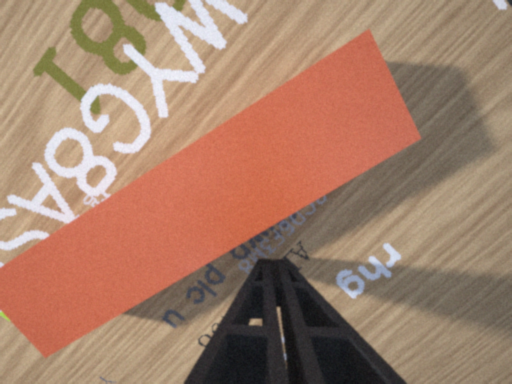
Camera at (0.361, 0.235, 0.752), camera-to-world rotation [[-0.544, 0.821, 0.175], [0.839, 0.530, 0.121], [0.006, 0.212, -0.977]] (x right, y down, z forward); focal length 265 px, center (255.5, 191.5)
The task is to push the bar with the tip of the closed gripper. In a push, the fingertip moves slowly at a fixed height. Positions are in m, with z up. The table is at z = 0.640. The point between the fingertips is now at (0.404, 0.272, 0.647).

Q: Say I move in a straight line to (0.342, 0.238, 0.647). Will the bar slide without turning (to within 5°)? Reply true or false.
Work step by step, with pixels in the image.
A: The push goes from (272, 267) to (287, 98).
In the image, it goes mostly up.
The center of mass is at (195, 203). Projected to the push's height, it's at (200, 198).
The push's line passes right of the center of mass.
Pushing up, right of the center of mass, turns it counterclockwise.
Answer: false
